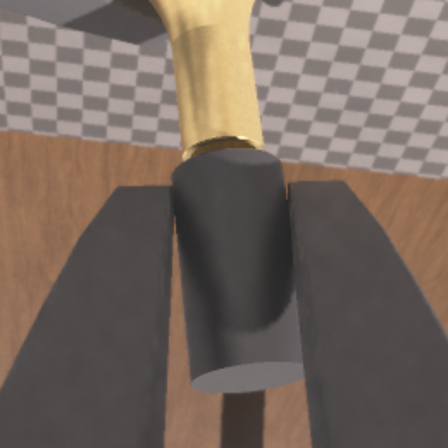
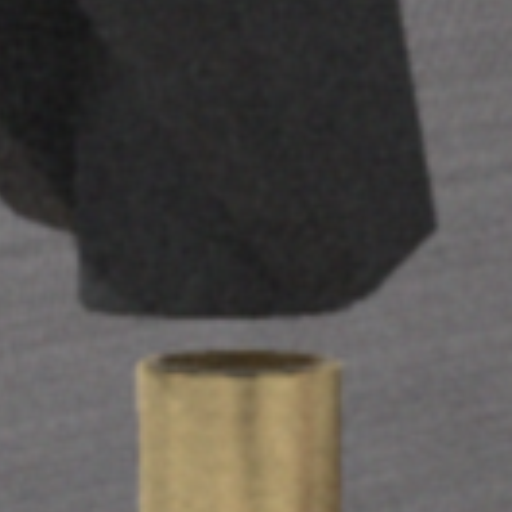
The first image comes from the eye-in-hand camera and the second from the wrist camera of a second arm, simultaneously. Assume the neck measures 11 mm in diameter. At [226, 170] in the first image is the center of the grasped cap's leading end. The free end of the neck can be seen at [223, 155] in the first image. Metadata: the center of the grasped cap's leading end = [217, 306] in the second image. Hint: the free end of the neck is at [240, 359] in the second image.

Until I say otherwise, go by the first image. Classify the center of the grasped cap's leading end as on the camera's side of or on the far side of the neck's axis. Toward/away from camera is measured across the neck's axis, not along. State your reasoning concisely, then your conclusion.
The first image: leading end at [226, 170], neck at [223, 155]
The second image: leading end at [217, 306], neck at [240, 359]
Let g be the gap along the axis, d the offset away from the first image's camera, and s the offset to the right in the first image
s ≈ 0.1 mm
In the first image it looks 2.1 mm out along the axis: 0.91 g + 0.41 d = 2.1
In the second image it looks -1.2 mm across the axis (right is positive): 0.74 d - 0.67 s = -1.2
Solving: g = 3.0 mm, d = -1.5 mm
=> Camera's side
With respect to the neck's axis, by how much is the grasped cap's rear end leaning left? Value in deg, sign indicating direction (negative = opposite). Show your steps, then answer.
Leading end at [226, 170]
20 mm back along its center line: [244, 317]
If it were straight, that would be at [244, 317]
The difference has a component of 0.0 px right
At about 8.06 px/mm, that's 0.0 / 8.06 = 0.0 mm
Its rear end leans asin(0.0 / 20) = 0° that way
=> 0
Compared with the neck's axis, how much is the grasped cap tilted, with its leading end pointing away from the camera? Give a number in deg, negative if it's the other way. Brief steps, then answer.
If it were straight, the grasped cap would be seen about 67° from end-on
It's seen about 67° from end-on
Its rear end leans 67 - 67 = 0°
=> 0
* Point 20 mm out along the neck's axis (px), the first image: [240, 298]
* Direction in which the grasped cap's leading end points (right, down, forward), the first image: [-0.11, -0.89, 0.43]
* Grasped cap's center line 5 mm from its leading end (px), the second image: [217, 211]
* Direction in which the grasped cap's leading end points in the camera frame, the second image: [0.00, 0.97, 0.24]
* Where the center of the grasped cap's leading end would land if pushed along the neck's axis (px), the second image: [217, 361]
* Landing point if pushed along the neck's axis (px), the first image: [224, 150]
